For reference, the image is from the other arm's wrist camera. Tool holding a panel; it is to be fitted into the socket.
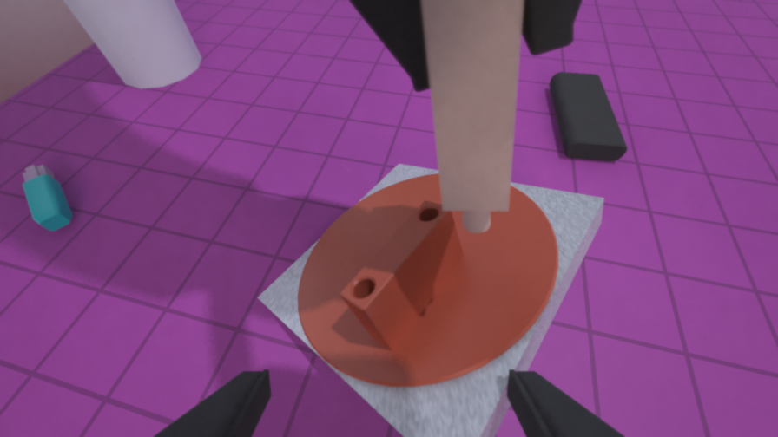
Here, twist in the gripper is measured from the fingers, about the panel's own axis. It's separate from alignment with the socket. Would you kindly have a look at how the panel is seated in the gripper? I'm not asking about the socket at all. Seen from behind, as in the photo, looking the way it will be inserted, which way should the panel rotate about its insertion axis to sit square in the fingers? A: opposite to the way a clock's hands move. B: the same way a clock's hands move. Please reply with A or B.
A

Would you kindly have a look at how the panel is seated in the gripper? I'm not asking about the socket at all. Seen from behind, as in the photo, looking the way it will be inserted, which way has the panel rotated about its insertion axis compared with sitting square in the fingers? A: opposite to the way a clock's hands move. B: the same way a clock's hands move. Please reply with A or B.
B

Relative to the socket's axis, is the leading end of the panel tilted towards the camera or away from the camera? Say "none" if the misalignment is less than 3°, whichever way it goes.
none

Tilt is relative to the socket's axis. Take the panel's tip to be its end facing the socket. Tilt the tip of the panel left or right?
Right

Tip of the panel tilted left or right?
Left

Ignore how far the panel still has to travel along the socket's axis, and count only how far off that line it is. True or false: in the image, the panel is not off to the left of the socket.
True

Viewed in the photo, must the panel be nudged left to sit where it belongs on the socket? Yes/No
Yes

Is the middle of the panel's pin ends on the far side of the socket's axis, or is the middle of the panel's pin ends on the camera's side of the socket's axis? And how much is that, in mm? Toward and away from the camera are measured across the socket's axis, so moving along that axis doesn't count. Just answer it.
Far side, 2.1 mm

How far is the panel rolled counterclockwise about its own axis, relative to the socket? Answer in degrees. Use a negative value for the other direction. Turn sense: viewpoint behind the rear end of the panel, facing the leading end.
27

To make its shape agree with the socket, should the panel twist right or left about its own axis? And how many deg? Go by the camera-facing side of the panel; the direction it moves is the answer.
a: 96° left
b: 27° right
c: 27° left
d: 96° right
c

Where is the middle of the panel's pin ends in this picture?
[478, 186]

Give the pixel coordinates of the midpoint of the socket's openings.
[398, 247]

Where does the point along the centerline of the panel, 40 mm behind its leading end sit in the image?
[477, 48]

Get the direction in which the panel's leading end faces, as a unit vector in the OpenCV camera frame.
[0.18, 0.76, 0.62]

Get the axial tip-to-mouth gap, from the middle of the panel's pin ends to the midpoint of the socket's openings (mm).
13.1 mm

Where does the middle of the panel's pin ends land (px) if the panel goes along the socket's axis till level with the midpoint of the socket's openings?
[484, 216]

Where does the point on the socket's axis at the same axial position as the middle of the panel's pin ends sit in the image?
[385, 221]
